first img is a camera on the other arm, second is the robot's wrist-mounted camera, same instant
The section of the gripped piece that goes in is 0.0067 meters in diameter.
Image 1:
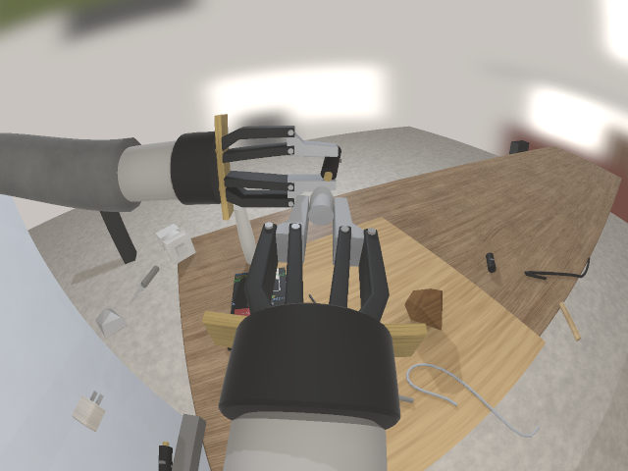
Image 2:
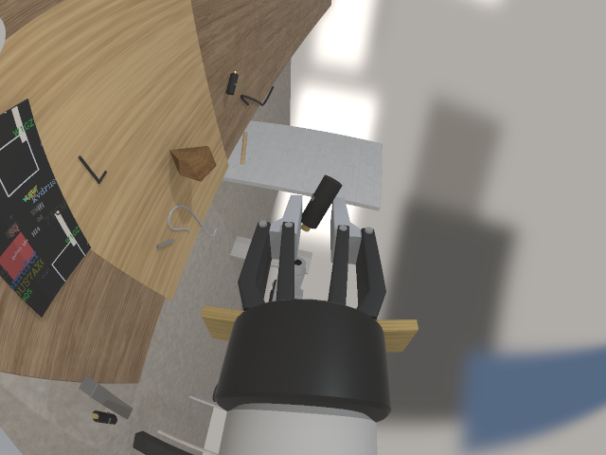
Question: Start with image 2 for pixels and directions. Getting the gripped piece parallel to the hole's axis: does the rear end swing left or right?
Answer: left
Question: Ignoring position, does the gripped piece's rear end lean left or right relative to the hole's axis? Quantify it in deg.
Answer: right, 14°
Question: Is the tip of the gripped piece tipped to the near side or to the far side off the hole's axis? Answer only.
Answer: near side
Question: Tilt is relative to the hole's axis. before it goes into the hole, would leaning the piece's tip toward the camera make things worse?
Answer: yes
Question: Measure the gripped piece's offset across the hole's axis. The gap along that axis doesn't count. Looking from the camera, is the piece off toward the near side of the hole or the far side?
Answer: Far side
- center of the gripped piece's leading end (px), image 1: (327,178)
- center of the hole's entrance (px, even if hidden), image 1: (322,194)
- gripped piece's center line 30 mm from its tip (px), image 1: (332,157)
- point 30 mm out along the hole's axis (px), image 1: (323,176)
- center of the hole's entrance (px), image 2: (297,262)
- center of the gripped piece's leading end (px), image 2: (304,229)
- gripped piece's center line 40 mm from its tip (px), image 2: (332,182)
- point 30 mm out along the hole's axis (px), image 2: (306,230)
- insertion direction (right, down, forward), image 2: [-0.22, 0.82, 0.53]
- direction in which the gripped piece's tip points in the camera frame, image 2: [-0.47, 0.80, 0.38]
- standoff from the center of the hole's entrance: 28.3 mm
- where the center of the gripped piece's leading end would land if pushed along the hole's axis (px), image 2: (296,258)
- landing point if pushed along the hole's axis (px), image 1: (327,195)
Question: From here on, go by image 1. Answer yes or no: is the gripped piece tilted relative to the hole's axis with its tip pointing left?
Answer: yes
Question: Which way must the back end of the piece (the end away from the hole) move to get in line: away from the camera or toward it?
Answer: Away from the camera
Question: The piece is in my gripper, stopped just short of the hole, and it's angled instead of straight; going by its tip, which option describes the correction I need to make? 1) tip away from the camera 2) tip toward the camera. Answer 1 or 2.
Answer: 2
